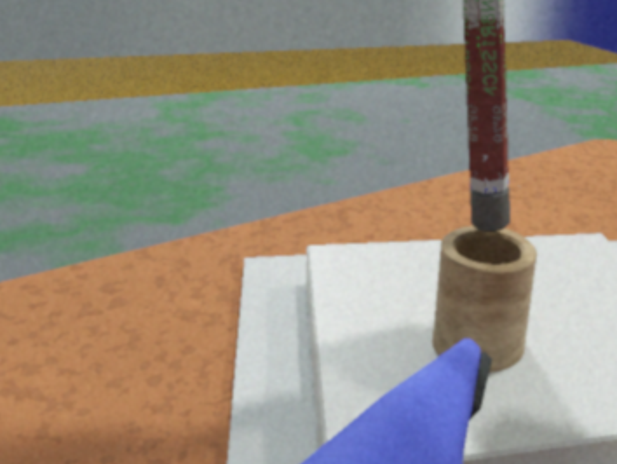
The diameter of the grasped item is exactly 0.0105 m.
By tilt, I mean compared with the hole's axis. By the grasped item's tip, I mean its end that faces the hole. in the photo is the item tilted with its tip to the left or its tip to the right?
right
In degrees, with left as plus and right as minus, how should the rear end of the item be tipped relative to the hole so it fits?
-7°
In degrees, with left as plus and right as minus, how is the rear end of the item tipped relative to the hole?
+7°
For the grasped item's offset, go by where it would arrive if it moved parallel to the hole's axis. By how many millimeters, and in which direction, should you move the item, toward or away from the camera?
6.3 mm toward the camera
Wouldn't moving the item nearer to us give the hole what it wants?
Yes
